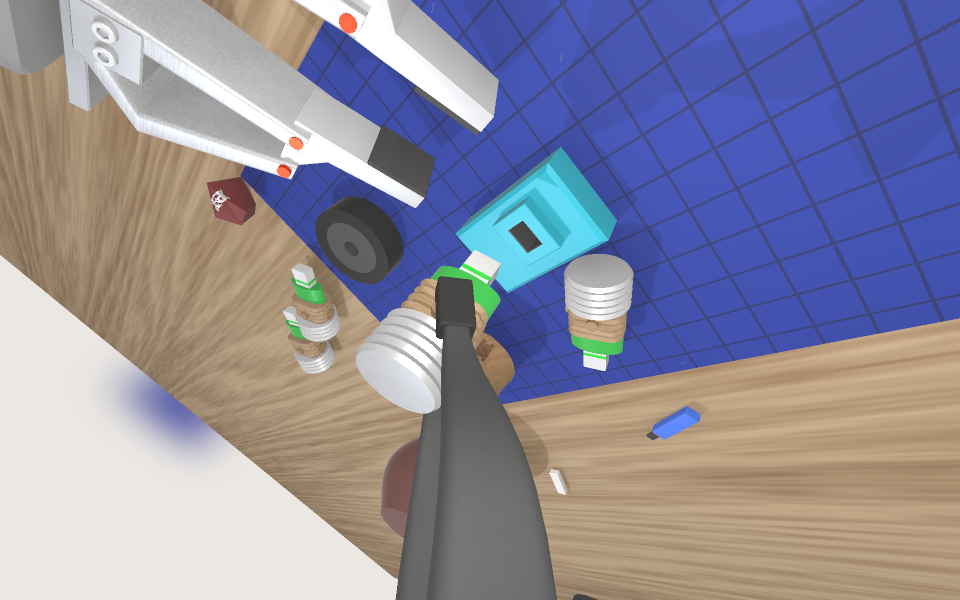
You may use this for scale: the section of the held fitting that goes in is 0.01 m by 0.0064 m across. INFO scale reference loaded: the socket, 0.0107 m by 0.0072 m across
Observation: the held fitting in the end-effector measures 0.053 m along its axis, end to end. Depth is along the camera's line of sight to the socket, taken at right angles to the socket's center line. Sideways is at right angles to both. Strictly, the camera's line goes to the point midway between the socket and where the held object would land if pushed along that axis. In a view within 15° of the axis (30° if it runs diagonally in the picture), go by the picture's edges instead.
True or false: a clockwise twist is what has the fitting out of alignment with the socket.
False

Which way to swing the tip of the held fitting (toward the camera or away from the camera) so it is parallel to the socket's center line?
away

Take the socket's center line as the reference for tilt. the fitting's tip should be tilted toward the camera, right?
no

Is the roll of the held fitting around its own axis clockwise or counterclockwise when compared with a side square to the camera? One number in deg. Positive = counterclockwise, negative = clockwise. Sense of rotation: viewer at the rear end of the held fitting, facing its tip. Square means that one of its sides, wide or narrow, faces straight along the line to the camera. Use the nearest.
+14
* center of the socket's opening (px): (525, 237)
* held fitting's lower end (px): (486, 262)
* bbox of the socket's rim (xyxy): [509, 221, 541, 252]
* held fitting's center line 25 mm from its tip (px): (449, 311)
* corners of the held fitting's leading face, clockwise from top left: (475, 250), (500, 263), (496, 275), (472, 262)
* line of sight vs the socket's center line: 38°
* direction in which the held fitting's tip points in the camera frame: [0.45, -0.64, 0.63]
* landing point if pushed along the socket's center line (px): (511, 228)
